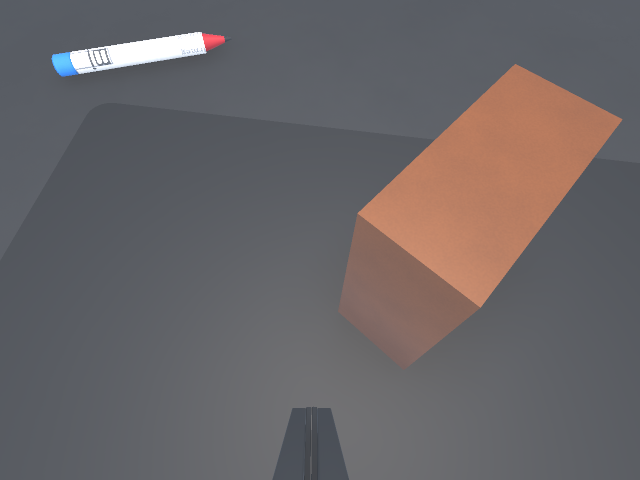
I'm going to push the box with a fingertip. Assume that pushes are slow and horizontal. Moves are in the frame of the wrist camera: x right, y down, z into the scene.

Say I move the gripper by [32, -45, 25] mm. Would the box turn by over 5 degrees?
No.
